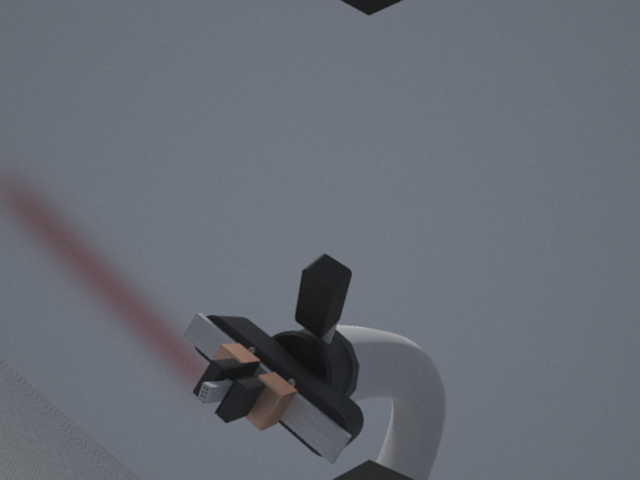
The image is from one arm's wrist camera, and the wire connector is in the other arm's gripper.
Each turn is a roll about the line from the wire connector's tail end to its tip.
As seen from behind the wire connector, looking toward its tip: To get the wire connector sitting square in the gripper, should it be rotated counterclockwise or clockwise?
Counterclockwise

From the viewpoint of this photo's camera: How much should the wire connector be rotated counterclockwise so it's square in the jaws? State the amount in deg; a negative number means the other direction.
-15.7

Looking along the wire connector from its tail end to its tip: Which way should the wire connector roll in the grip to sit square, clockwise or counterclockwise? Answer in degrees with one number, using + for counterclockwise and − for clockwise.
15.7
